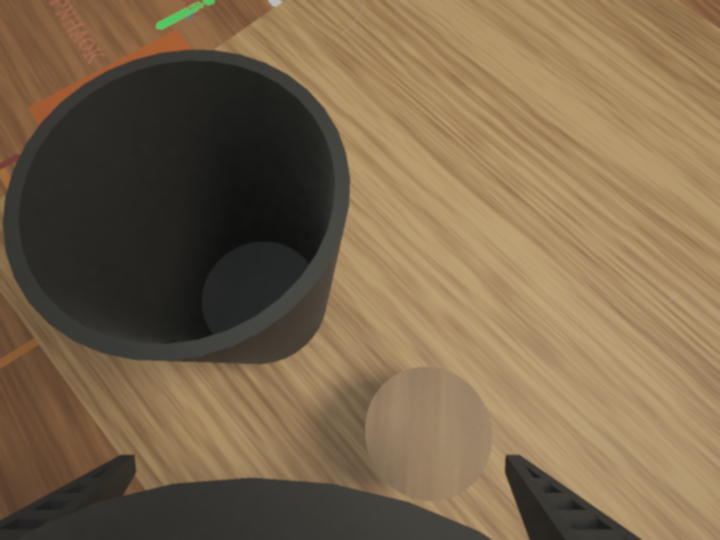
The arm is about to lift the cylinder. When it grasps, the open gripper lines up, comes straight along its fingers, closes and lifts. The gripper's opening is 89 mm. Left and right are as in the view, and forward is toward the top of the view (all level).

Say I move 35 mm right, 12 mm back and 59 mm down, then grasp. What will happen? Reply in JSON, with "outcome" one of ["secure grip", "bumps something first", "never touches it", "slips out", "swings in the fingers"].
{"outcome": "slips out"}

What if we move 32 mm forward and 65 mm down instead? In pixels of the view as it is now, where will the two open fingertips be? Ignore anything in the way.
[221, 363] and [450, 362]
